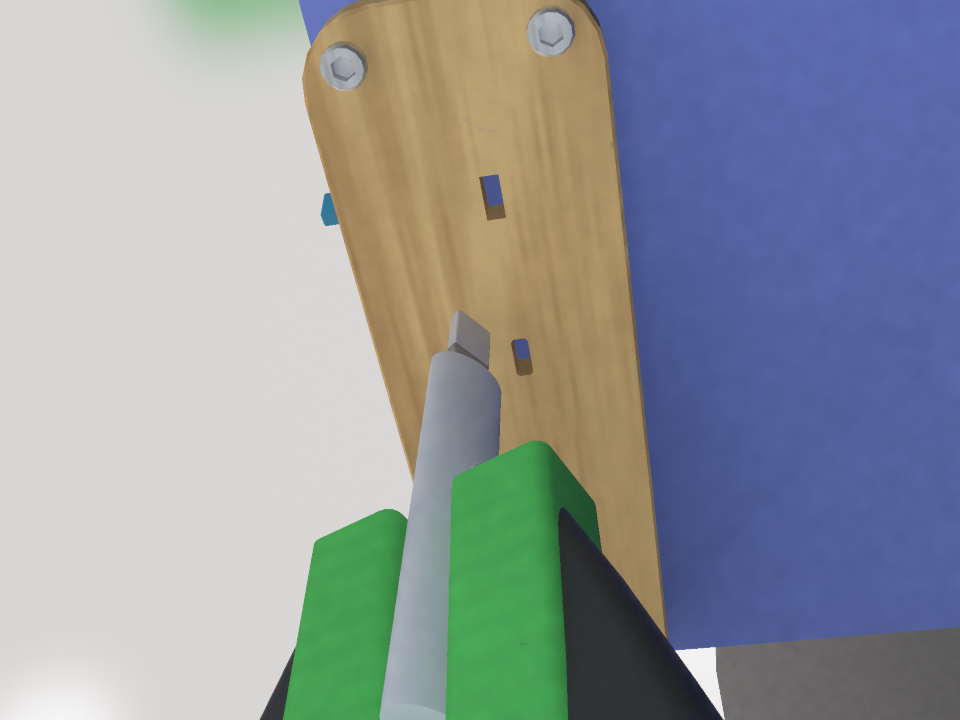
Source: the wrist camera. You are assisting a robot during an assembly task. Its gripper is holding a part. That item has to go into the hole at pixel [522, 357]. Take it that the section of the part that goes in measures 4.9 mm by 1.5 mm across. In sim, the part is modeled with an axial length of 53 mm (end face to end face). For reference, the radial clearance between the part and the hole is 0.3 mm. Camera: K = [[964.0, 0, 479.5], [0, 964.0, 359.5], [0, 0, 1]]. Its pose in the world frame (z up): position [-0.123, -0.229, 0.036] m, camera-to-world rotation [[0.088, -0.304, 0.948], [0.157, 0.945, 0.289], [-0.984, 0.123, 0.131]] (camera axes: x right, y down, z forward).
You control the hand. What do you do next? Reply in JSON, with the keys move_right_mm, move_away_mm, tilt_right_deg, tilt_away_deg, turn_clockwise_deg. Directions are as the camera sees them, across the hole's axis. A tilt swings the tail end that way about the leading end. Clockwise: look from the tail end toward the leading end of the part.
{"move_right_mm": 6.3, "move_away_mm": 9.4, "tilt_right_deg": 0, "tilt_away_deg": 0, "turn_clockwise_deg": 39}

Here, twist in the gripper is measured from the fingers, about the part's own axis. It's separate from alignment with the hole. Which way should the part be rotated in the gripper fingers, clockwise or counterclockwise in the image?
Clockwise

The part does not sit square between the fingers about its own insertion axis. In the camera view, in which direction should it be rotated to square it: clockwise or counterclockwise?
Clockwise

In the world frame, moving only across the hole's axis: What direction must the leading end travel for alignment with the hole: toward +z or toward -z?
-z

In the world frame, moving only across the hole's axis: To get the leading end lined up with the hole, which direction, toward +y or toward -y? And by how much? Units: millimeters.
10.1 mm +y

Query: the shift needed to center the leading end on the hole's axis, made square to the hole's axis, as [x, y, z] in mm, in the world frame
[3.0, 10.1, -4.2]

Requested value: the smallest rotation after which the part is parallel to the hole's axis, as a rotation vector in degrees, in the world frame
[0, 0, 0]

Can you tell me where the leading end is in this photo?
(471, 324)

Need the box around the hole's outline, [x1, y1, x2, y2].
[511, 338, 533, 375]

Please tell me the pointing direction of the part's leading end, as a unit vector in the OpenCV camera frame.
[0.04, -0.56, 0.83]

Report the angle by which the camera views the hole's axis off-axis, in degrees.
34

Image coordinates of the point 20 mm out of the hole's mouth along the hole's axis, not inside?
(521, 460)

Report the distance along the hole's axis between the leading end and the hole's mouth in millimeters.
7.9 mm

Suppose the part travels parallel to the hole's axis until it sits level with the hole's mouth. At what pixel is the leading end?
(474, 290)

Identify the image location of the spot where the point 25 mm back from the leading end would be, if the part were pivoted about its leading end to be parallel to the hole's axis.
(458, 468)

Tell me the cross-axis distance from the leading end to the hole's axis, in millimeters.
11.3
